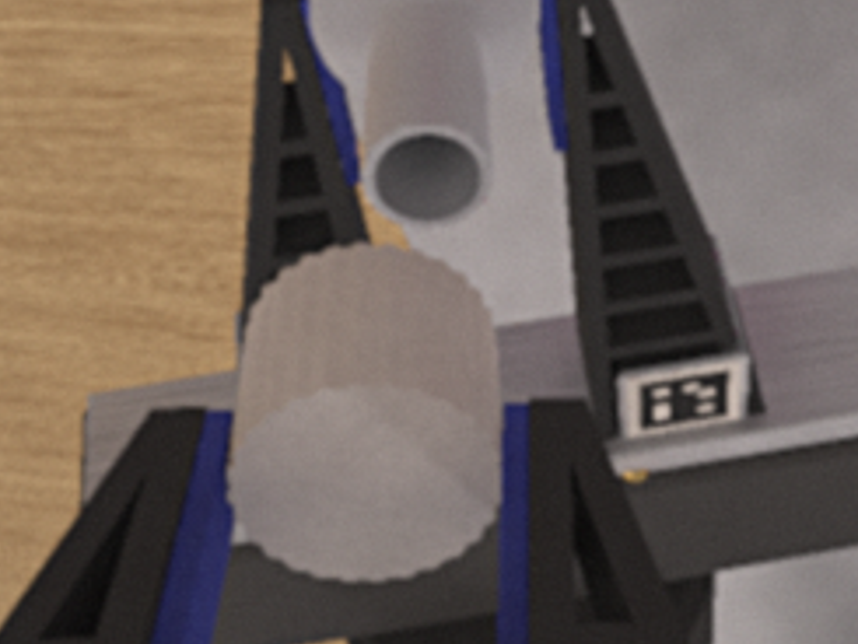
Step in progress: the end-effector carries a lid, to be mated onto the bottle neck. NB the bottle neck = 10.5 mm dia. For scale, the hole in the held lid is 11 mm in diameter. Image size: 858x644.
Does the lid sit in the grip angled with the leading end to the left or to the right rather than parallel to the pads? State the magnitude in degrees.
Left, 3 degrees

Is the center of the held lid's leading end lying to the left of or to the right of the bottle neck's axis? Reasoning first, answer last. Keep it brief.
Leading end at (371, 341), bottle neck at (427, 178)
Gap along the axis ≈ 23.0 mm
Pushed straight on, it lands at (377, 148)
Its miss has a component of 50.7 px to the left
Scale that way ≈ 12.68 px/mm
Offset = 50.7 / 12.68 = 4.0 mm
So: Left

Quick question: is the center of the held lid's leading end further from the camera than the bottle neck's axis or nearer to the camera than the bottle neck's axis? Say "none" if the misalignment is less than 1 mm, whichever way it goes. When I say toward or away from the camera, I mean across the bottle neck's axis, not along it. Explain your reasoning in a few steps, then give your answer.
Leading end at (371, 341), bottle neck at (427, 178)
Gap along the axis ≈ 23.0 mm
Pushed straight on, it lands at (377, 148)
Its miss has a component of 30.1 px nearer to the camera
Scale that way ≈ 10.35 px/mm
Offset = 30.1 / 10.35 = 2.9 mm
So: Nearer
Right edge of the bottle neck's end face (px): (493, 178)
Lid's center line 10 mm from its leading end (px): (368, 448)
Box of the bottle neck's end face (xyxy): [361, 123, 493, 230]
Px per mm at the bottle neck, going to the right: 12.6
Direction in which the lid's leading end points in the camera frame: [-0.10, -0.53, 0.84]
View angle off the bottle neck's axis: 35 degrees
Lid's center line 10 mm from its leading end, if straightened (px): (368, 448)
